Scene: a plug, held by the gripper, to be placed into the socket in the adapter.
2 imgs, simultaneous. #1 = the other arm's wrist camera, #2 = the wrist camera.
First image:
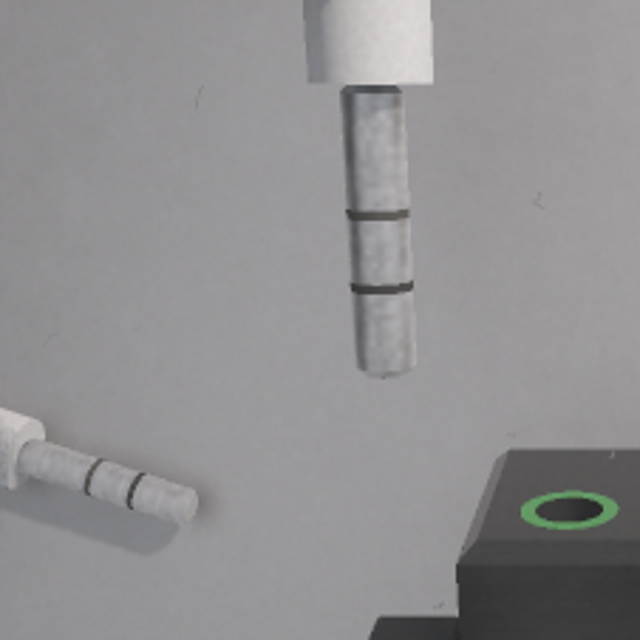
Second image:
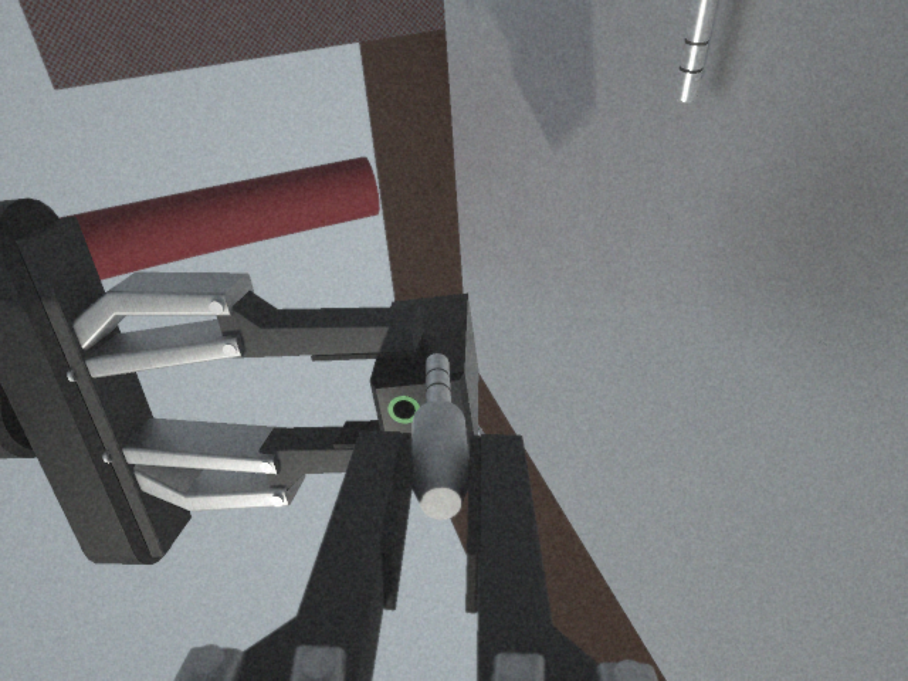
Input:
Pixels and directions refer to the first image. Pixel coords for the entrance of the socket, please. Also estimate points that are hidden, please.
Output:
(569, 510)

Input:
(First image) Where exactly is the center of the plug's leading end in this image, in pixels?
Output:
(386, 374)

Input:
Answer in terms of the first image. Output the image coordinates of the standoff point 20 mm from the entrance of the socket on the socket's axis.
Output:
(563, 314)

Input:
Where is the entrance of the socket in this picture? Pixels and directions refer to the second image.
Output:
(404, 409)

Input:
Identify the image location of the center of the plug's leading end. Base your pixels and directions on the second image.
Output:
(437, 362)

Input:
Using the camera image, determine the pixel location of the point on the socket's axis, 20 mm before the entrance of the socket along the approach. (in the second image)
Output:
(396, 448)

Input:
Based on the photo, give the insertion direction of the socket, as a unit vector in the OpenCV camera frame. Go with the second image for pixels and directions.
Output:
[0.04, -0.45, 0.89]

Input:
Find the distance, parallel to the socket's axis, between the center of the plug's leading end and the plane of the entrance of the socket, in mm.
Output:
10 mm

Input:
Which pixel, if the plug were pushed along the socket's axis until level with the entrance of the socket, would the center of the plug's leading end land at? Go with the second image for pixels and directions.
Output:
(439, 345)

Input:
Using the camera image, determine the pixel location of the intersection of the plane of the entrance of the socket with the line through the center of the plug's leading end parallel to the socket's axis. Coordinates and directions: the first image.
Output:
(393, 462)

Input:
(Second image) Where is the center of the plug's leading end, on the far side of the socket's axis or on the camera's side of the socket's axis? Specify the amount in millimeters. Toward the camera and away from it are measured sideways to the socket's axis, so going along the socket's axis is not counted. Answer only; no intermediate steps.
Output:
Camera's side, 23 mm

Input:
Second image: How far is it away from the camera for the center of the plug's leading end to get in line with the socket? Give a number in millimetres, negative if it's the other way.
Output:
23

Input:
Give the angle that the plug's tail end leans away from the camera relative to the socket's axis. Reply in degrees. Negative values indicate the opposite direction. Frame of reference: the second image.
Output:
-1

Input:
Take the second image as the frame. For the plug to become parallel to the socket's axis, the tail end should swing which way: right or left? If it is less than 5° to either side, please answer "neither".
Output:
neither

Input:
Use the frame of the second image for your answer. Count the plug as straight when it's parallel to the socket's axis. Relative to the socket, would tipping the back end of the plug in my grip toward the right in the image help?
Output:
No

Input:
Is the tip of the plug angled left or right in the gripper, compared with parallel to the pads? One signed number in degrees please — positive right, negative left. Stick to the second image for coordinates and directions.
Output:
-4
